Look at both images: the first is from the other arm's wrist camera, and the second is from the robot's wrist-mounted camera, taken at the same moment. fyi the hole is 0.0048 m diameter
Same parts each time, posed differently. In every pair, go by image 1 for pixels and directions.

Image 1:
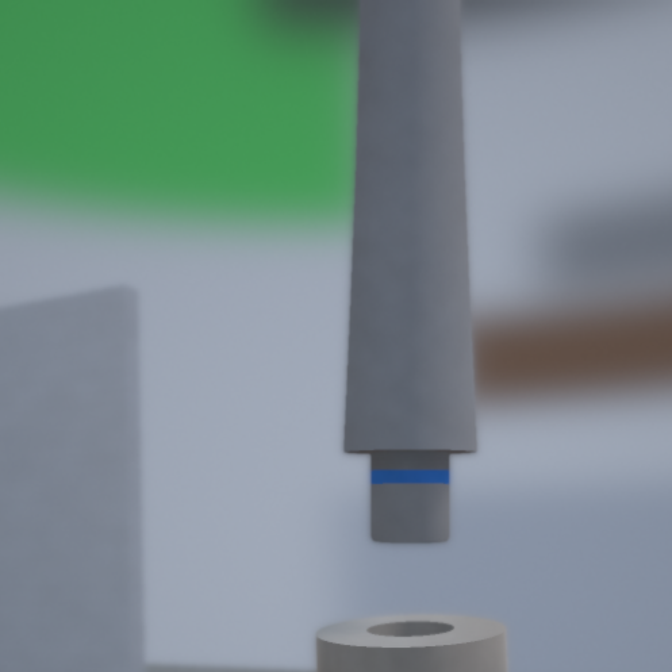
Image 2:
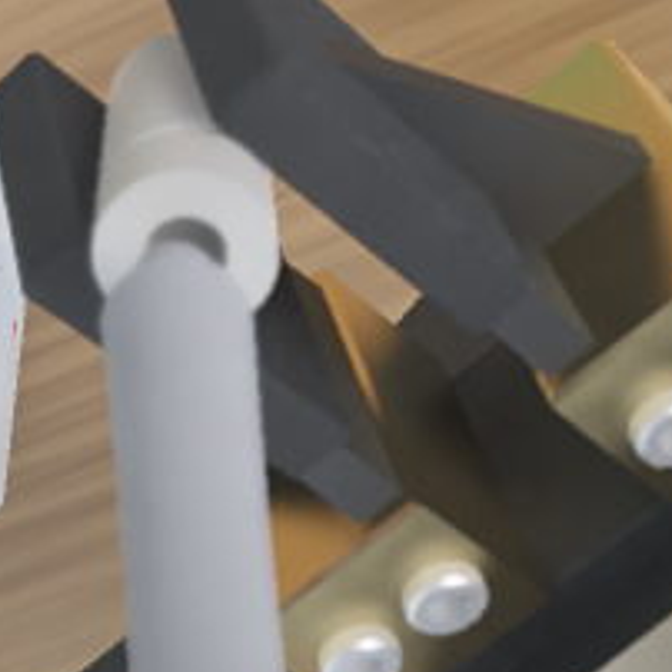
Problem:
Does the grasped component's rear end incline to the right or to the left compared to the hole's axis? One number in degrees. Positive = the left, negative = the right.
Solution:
-2.0
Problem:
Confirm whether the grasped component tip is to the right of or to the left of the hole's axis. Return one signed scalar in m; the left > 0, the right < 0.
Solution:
-0.0002
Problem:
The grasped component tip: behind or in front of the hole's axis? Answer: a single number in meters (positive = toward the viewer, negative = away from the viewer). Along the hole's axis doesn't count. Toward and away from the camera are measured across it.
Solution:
-0.0011
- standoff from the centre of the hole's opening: 0.0047 m

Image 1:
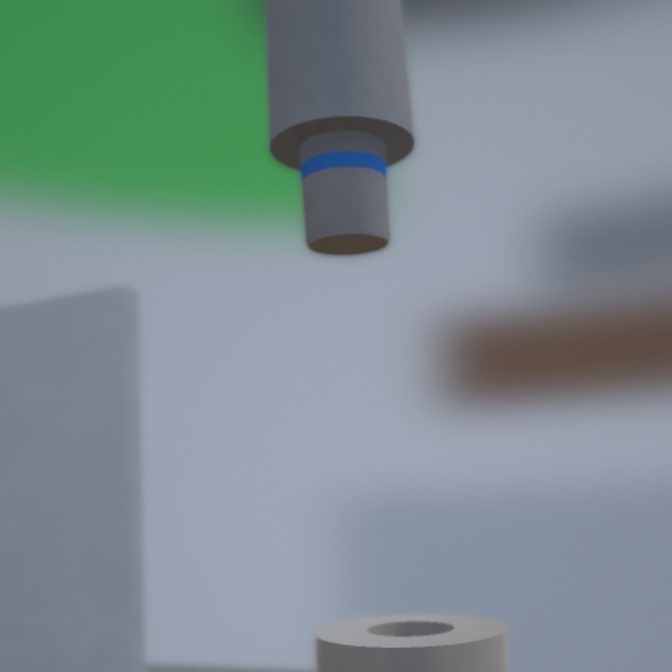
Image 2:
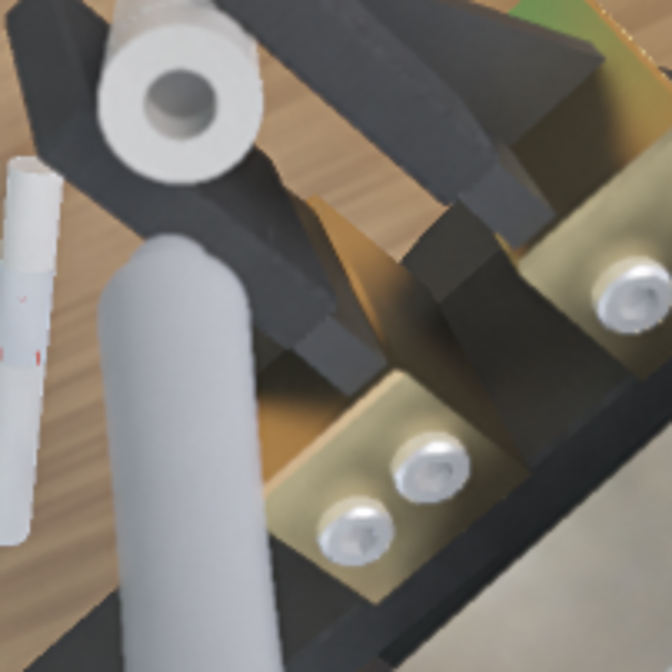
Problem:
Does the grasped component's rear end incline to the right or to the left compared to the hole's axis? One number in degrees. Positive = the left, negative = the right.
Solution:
1.4
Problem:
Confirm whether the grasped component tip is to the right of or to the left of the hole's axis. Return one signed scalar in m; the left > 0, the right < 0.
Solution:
0.0026
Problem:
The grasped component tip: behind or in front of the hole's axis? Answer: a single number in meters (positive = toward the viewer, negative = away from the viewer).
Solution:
0.0017
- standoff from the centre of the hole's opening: 0.0207 m
